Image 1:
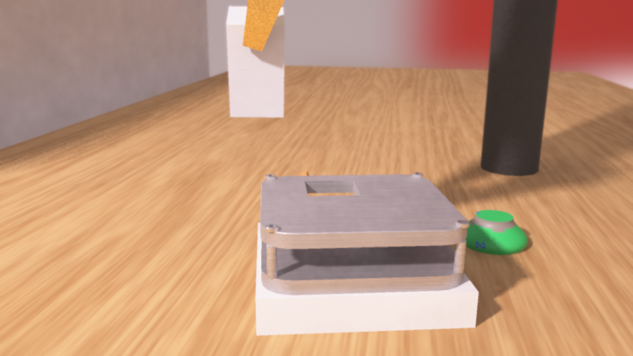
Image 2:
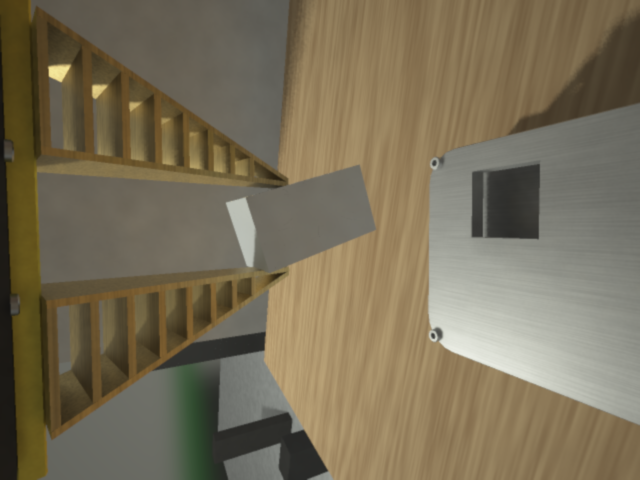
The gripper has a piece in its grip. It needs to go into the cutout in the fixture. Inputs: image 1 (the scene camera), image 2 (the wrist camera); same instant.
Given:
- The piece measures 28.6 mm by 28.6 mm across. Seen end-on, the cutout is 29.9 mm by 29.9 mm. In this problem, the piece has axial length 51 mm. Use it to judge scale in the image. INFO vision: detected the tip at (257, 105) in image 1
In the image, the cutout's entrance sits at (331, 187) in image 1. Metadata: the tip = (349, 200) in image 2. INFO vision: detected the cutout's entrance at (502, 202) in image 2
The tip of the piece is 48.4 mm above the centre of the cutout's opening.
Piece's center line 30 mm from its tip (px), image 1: (256, 54)
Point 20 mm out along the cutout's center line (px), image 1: (332, 154)
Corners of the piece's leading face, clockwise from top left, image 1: (232, 94), (282, 94), (283, 117), (230, 117)
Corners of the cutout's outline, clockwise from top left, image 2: (472, 171), (540, 160), (538, 239), (471, 237)
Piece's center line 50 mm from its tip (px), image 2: (248, 234)
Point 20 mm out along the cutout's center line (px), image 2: (470, 200)
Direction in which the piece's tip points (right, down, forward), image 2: [0.84, -0.32, 0.44]
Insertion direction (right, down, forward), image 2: [0.88, -0.02, 0.47]
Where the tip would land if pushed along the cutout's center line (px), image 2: (427, 203)
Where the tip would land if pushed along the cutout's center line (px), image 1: (258, 187)
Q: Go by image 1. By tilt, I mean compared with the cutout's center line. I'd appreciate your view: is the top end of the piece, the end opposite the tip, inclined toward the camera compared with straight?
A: Yes
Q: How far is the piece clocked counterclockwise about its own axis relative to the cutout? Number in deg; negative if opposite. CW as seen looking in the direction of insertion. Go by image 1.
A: 0
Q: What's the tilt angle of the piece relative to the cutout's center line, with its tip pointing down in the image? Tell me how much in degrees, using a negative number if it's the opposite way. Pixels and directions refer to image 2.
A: -17
